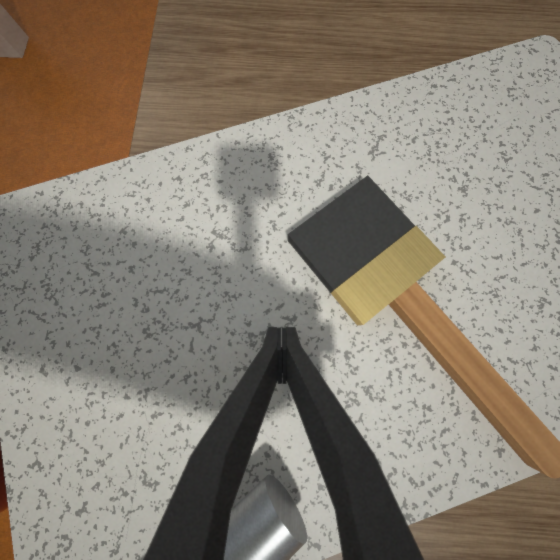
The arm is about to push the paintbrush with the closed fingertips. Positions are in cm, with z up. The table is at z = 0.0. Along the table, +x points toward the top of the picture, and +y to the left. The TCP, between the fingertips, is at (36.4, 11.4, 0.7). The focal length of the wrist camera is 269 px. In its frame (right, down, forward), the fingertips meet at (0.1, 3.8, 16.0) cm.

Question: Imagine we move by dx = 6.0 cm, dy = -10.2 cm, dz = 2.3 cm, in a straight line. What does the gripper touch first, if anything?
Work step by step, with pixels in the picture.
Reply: Path of the gripper's tip: (281, 343) to (466, 232)
Height above the table: 0.7 cm to 3.0 cm
After 4.0 cm, a finger hits the paintbrush at (353, 313).
Answer: The paintbrush
